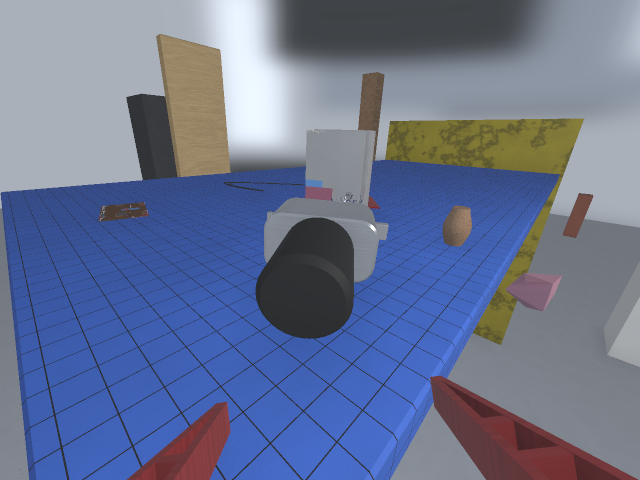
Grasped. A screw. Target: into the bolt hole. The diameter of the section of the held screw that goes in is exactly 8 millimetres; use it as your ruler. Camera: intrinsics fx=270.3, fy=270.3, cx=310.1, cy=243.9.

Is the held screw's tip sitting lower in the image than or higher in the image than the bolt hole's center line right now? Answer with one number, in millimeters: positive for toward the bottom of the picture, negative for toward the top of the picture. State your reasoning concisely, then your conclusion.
Tip at [342, 199], bolt hole at [348, 195]
Gap along the axis ≈ 34.6 mm
Pushed straight in, it lands at [349, 193]
Its miss has a component of 2.1 px toward the top of the picture
Scale that way ≈ 0.82 px/mm
Offset = 2.1 / 0.82 = 2.6 mm
Final answer: -2.6
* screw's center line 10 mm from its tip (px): [340, 201]
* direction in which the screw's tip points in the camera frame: [0.35, -0.35, 0.87]
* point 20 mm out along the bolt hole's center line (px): [345, 198]
